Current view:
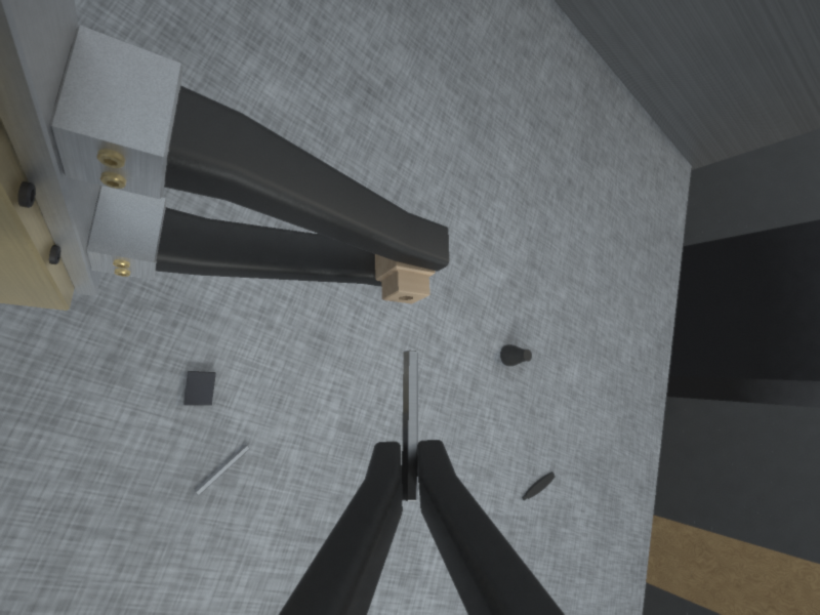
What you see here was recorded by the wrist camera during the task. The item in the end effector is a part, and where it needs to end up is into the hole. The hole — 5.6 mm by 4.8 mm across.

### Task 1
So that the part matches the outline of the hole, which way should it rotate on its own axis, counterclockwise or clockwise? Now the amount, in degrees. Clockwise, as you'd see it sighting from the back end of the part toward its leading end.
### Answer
Hard to tell from this view: somewhere between 36° clockwise and 6° clockwise. A closer look or another angle would help.

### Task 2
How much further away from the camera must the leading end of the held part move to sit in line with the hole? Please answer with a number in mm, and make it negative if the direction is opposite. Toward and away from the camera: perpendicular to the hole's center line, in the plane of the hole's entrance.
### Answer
-0.6

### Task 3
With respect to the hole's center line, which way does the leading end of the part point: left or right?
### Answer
right

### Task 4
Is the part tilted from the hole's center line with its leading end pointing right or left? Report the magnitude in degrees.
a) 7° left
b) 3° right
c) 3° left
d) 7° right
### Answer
b
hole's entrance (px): (405, 298)
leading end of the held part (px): (410, 351)
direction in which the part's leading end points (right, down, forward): [0.01, -0.96, 0.28]
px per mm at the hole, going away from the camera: 0.8
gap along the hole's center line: 17.8 mm
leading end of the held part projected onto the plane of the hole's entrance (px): (408, 298)
